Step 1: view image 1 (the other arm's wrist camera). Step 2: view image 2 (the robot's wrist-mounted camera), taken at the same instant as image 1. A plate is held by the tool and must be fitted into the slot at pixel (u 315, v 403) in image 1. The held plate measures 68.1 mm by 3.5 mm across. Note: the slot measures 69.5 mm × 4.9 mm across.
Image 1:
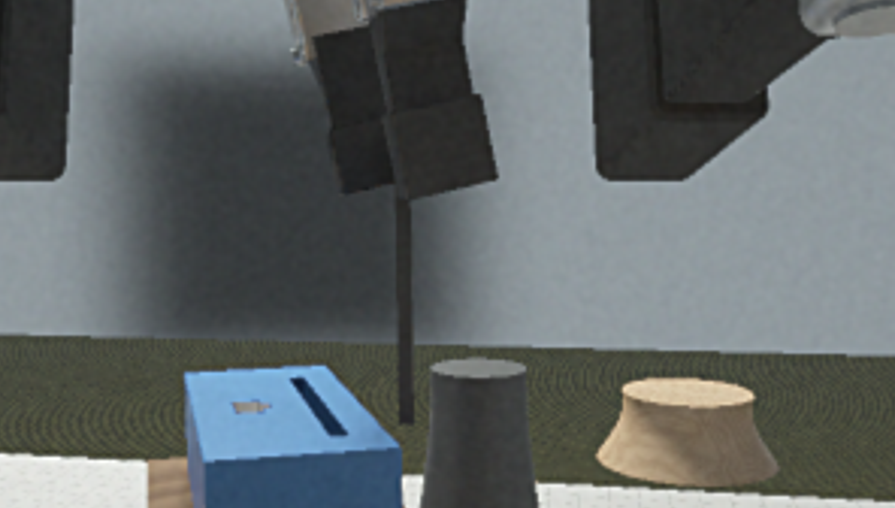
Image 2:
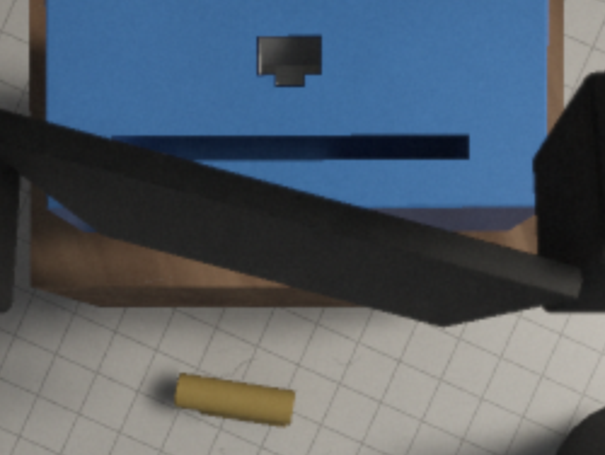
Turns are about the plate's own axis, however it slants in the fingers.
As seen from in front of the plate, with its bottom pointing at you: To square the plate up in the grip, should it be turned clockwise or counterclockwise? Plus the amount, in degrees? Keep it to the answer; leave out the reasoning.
clockwise, 15°
